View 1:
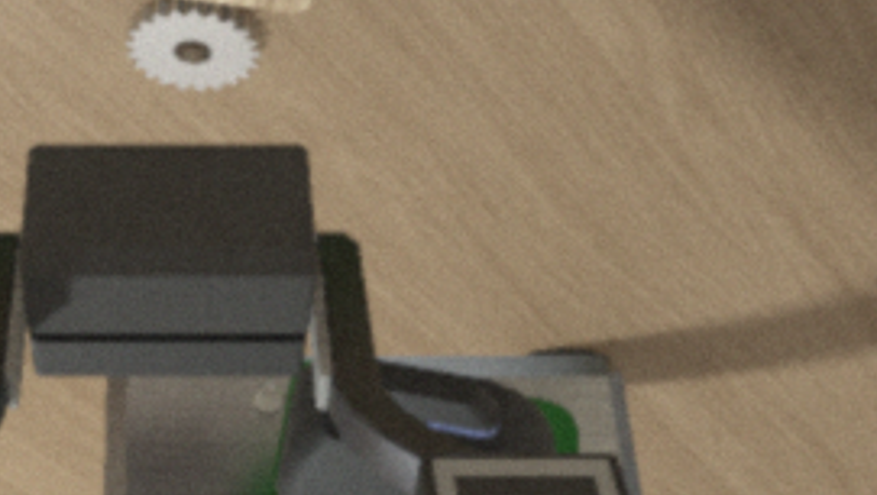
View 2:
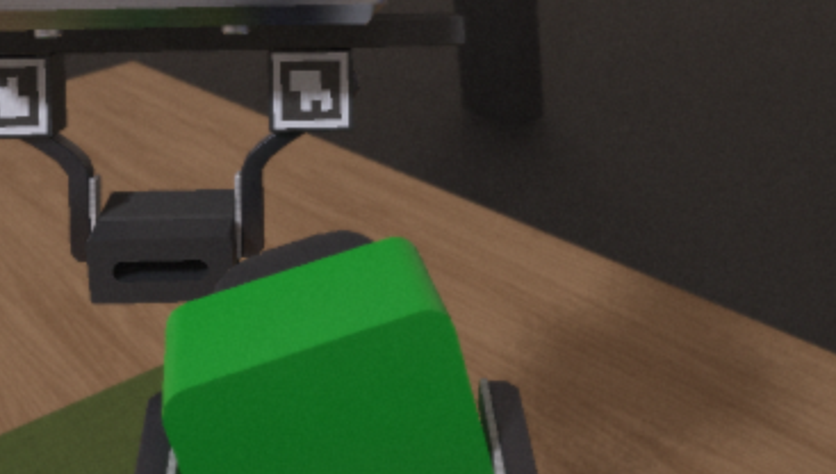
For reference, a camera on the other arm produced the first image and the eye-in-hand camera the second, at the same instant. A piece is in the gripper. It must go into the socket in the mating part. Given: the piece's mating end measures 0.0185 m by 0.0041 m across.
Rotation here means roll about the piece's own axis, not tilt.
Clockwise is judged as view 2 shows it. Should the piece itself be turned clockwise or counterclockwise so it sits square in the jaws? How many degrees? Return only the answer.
Clockwise, 14°
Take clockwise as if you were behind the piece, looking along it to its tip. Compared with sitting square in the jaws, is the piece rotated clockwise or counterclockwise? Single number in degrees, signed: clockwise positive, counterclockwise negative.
-14
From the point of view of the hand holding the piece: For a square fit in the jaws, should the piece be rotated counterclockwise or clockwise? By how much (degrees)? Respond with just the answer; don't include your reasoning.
Clockwise, 14°
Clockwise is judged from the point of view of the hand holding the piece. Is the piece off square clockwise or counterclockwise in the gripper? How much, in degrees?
Counterclockwise, 14°
